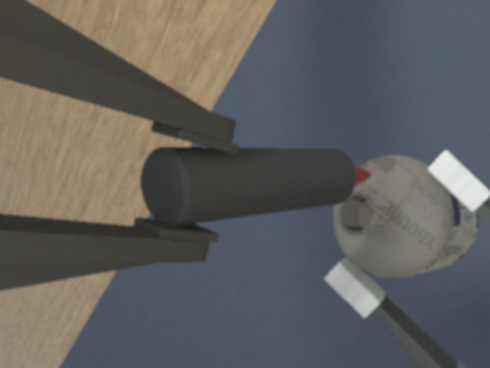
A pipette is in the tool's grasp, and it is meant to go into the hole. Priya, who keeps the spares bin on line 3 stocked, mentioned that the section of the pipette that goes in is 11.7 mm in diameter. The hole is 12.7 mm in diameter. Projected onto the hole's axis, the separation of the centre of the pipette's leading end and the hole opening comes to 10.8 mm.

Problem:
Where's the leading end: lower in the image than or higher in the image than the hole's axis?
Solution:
higher
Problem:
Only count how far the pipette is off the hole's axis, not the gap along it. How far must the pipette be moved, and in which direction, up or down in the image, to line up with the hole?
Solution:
13.7 mm down
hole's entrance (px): (356, 213)
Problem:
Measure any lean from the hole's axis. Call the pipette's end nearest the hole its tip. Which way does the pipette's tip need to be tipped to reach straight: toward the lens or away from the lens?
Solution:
Away from the lens, by 11°.
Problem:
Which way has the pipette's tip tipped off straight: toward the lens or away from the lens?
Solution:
Toward the lens, by 11°.
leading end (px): (367, 174)
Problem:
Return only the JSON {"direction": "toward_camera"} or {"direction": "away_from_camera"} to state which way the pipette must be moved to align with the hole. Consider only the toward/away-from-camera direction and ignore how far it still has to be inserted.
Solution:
{"direction": "away_from_camera"}
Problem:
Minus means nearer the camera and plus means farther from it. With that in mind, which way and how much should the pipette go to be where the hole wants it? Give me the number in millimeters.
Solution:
+4.8 mm
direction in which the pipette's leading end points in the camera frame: [0.60, -0.20, 0.78]
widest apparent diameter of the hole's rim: 36 px
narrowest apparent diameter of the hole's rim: 33 px
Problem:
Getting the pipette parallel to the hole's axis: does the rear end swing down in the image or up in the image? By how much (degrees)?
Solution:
up, 10°
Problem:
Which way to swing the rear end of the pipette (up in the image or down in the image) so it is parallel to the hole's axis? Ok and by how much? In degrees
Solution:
up, 10°
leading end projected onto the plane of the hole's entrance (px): (377, 178)
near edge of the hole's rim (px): (372, 217)
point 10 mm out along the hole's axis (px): (346, 212)
